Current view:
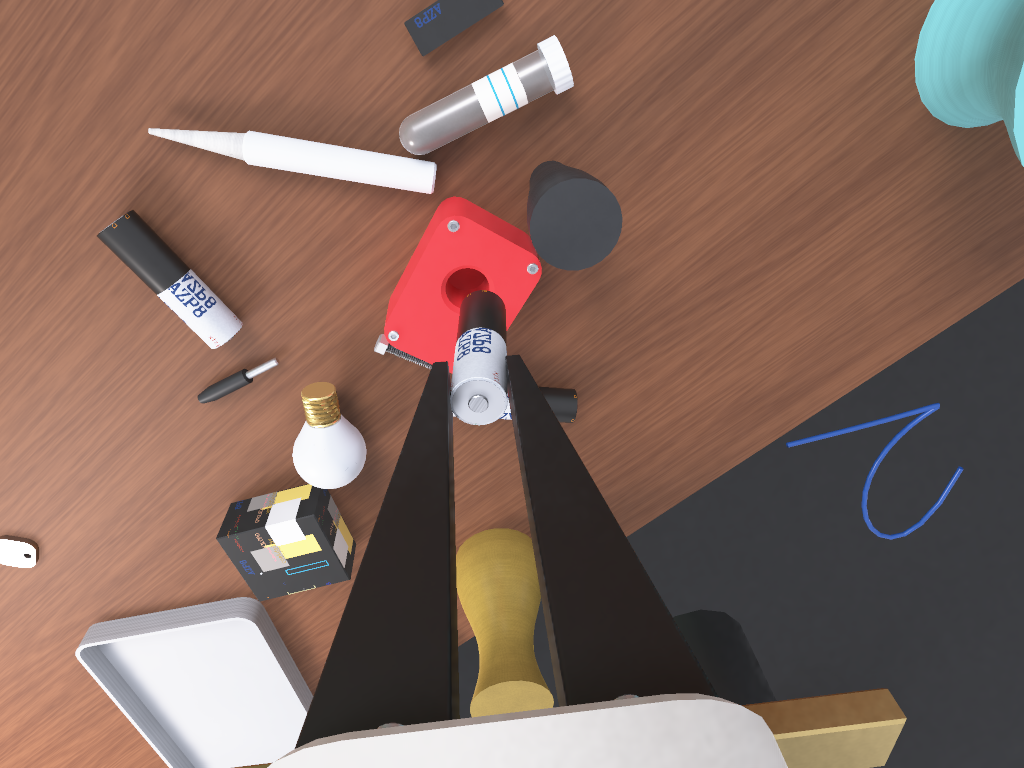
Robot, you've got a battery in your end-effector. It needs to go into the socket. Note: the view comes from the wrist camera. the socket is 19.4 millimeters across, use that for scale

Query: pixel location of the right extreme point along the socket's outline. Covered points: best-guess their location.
[489, 288]
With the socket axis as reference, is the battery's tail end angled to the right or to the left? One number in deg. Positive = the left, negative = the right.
4
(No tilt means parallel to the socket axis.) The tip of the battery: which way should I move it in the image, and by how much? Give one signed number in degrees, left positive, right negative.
4°
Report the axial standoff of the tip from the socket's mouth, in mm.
26
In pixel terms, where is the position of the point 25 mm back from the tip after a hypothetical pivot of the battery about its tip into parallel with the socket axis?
[486, 339]
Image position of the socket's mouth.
[467, 290]
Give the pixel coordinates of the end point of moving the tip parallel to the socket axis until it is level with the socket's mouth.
[479, 285]
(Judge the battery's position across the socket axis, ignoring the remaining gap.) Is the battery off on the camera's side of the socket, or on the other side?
the camera's side
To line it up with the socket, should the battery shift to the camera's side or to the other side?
the other side
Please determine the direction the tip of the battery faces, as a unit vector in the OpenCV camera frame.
[-0.02, -0.54, 0.84]
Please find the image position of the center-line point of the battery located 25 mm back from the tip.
[481, 340]
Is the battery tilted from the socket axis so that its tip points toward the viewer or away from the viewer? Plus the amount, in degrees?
1° toward
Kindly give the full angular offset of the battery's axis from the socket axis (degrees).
5
